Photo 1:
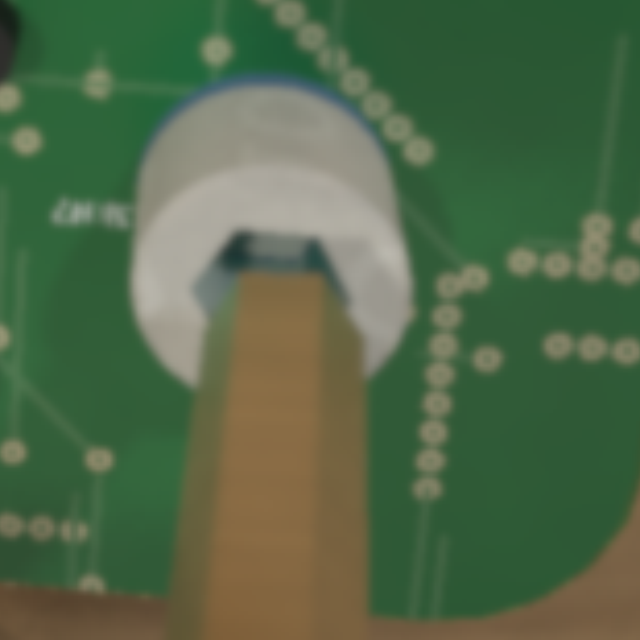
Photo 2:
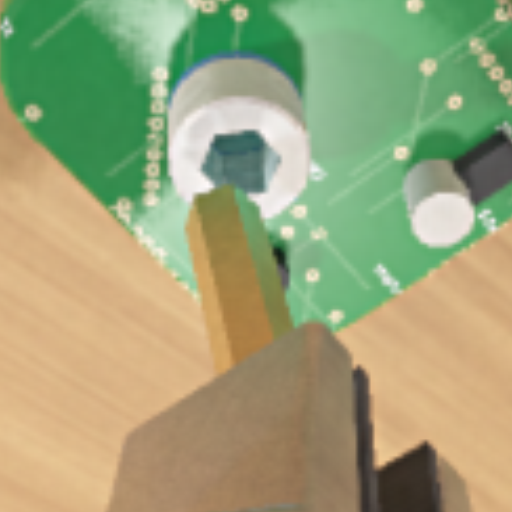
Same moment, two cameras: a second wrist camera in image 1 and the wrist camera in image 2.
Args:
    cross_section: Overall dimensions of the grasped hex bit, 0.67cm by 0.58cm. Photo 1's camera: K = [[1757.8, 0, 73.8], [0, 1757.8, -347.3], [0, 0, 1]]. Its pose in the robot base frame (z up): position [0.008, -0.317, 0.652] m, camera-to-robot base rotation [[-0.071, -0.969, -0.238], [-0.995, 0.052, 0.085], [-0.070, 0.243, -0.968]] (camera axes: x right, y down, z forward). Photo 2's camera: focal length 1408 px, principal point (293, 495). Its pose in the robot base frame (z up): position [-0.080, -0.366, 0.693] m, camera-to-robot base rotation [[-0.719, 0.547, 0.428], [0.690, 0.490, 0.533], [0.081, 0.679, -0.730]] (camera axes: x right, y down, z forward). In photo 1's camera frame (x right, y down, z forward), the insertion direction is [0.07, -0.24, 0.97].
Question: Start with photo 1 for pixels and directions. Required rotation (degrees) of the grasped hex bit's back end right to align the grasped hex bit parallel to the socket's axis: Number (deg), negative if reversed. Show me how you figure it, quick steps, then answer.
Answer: Tip at (284, 327)
10 mm back along its center line: (273, 507)
If it were straight, that would be at (297, 497)
The difference has a component of 24.6 px left
At about 27.71 px/mm, that's 24.6 / 27.71 = 0.9 mm
Its back end leans asin(0.9 / 10) = 5° that way, so its tip points right
=> +5

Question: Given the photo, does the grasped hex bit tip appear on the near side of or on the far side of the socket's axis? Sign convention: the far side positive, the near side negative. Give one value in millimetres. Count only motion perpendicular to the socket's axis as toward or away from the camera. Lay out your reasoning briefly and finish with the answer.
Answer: Photo 1: tip at (284, 327), socket at (271, 295)
Photo 2: tip at (221, 214), socket at (240, 164)
Let g be the gap along the axis, d the offset away from photo 1's camera, and s the offset to the right in photo 1
s ≈ 0.5 mm
In photo 1 it looks 1.3 mm out along the axis: 0.56 g + 0.83 d = 1.3
In photo 2 it looks 3.9 mm out along the axis: 0.5 g - 0.57 d - 0.66 s = 3.9
Solving: g = 5.8 mm, d = -2.3 mm
=> -2.3

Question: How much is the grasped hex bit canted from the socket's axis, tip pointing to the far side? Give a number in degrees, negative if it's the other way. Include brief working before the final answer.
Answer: If it were straight, the grasped hex bit would be seen about 35° from end-on
It's seen about 38° from end-on
Its back end leans 38 - 35 = 3° to the far side, so its tip points to the near side
=> -3

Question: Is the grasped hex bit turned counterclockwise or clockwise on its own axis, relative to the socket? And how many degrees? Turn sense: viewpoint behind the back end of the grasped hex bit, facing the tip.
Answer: counterclockwise, 6°
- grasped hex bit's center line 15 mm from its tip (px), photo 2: (247, 319)
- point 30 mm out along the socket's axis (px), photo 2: (262, 374)
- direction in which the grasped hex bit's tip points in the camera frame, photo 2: [-0.18, -0.69, 0.70]
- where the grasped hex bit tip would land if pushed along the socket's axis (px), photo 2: (218, 179)
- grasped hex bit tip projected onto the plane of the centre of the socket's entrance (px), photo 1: (278, 248)

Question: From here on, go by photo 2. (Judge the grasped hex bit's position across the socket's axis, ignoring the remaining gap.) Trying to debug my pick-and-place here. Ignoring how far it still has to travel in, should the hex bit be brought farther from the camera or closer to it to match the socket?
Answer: Closer

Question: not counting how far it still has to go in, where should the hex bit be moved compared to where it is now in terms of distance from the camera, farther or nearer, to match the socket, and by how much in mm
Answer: nearer, 1.2 mm
